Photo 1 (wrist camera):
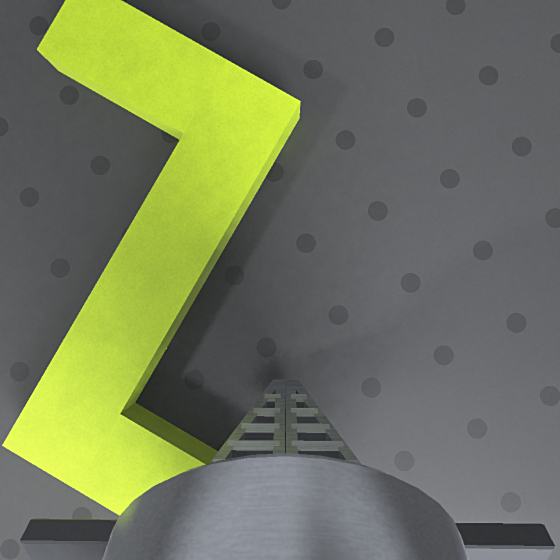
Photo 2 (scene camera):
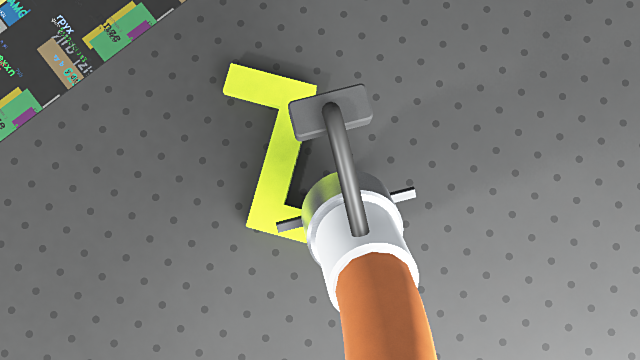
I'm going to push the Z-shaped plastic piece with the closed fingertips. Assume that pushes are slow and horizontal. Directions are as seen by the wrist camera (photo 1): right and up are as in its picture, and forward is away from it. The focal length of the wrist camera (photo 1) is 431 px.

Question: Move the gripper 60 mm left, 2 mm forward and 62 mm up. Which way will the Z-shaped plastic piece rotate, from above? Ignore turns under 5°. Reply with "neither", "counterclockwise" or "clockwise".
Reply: neither

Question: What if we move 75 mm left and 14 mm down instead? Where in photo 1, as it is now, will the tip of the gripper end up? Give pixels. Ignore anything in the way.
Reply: (65, 435)

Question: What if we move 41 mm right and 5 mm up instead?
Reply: (406, 382)

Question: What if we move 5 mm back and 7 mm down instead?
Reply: (285, 421)
